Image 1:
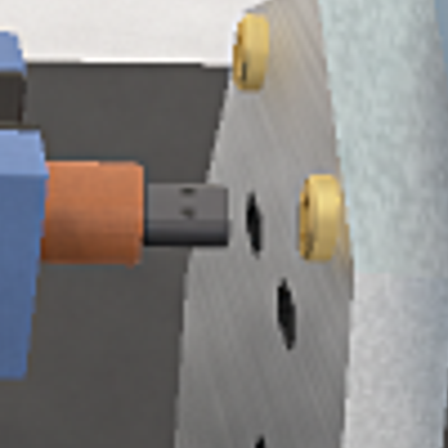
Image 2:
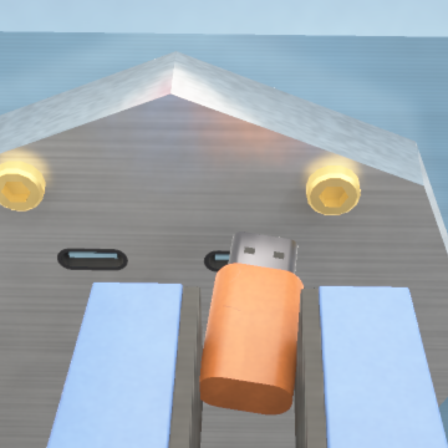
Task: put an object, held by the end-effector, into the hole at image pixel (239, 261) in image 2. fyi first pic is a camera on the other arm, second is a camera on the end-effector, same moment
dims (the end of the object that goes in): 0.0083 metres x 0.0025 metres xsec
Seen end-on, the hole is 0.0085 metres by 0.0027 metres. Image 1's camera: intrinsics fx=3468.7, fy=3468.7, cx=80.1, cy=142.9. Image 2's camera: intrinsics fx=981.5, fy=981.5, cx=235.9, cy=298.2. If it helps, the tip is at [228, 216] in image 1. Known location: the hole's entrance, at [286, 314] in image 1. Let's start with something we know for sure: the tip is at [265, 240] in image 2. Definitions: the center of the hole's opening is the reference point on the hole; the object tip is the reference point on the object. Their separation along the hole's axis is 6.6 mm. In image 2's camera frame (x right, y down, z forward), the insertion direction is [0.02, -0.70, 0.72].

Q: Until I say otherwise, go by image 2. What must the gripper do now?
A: Swing the object's back end 5 degrees right and 5 degrees towards the camera, pivoting on its tip. Roll it 7 degrees counterclockwise, as seen from its back end. Move the object 3.4 mm left and 9.5 mm away from the camera. Then push it straight in.

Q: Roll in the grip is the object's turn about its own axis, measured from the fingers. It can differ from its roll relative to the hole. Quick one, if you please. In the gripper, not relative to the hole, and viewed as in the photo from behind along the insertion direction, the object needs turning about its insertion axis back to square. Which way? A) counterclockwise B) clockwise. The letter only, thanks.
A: A

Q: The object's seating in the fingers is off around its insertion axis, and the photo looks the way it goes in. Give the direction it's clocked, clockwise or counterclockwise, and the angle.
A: clockwise, 6°
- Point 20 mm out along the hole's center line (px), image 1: [47, 297]
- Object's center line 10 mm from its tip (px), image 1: [104, 213]
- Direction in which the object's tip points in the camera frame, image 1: [1.00, 0.03, 0.00]
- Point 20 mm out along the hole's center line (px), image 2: [236, 370]
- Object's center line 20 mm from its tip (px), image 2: [248, 366]
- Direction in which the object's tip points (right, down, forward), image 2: [0.12, -0.75, 0.65]
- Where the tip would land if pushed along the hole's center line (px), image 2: [265, 208]
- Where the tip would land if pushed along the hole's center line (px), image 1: [308, 222]
